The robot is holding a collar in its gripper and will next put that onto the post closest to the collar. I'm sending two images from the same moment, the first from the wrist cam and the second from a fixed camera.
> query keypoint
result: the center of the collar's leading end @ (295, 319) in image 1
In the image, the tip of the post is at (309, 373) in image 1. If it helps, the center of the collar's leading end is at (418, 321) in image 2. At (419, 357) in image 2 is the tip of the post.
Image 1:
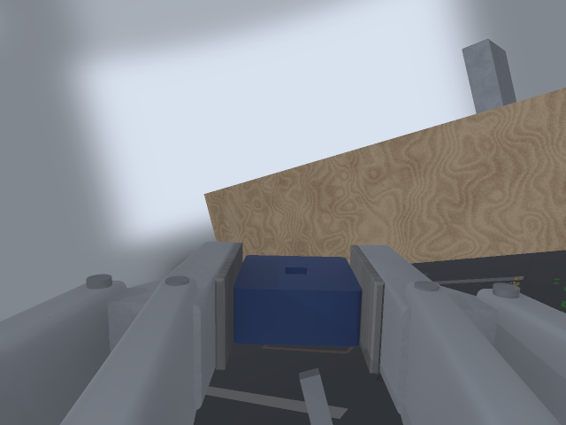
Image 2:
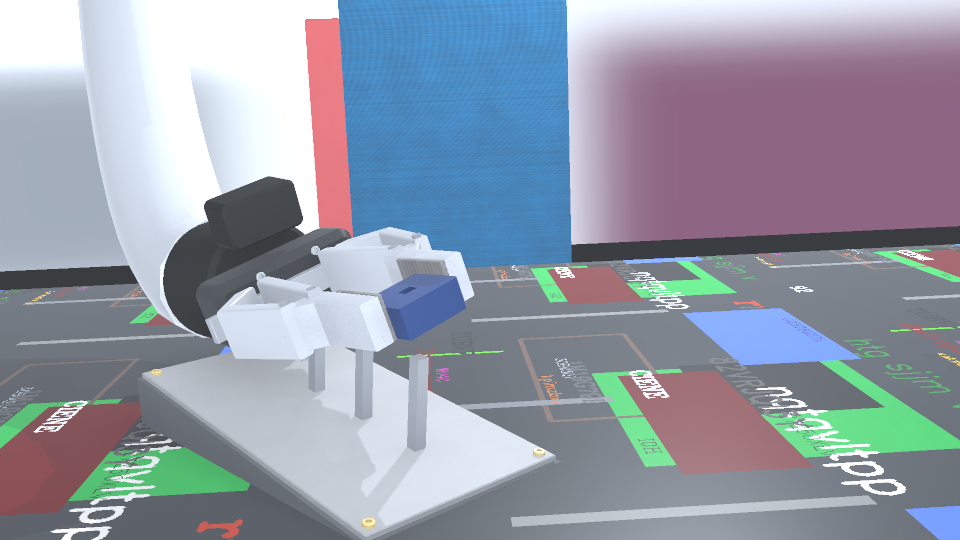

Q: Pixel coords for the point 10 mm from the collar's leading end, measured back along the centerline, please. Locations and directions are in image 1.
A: (296, 287)

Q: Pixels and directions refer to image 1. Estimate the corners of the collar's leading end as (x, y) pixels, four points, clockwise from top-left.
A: (245, 298), (343, 300), (360, 347), (232, 344)

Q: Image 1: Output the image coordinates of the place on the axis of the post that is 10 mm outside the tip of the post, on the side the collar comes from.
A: (300, 340)

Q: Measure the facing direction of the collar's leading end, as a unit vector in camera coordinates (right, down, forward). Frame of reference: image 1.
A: [-0.02, 0.99, 0.15]

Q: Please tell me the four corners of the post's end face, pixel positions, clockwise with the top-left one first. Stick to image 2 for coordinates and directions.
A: (409, 356), (420, 353), (428, 357), (418, 360)

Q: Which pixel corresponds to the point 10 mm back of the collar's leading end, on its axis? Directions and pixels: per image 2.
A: (411, 300)

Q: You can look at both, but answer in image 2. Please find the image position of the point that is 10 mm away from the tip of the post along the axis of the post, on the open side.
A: (419, 336)

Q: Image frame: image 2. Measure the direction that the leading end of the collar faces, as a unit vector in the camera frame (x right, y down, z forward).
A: [0.30, 0.91, 0.28]

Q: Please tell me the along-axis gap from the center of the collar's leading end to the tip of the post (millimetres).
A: 16.5

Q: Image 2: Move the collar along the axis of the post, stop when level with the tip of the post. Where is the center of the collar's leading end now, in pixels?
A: (417, 356)

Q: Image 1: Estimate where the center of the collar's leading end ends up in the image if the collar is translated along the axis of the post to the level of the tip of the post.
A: (309, 375)

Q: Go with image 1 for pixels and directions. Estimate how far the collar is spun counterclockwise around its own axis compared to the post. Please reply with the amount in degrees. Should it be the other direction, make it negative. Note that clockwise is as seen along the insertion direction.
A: -2

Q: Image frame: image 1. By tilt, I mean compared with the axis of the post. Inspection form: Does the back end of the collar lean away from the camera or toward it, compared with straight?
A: The back end leans 14° toward the camera.

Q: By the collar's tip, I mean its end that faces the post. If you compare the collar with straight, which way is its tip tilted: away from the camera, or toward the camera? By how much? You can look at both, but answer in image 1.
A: Away from the camera, 14 degrees

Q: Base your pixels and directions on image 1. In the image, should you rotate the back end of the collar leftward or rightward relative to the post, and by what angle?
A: Leftward, 15°

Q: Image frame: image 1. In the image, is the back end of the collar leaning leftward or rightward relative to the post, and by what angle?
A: Rightward, 15°

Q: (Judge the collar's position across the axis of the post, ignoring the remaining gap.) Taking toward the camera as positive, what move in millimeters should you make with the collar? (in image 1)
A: -1.3 mm

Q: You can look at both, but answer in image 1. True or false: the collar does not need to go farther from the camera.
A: False

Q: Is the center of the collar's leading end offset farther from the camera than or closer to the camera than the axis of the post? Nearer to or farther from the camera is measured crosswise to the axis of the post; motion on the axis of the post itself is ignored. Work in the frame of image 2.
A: Farther

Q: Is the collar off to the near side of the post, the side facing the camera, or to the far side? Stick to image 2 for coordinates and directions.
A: far
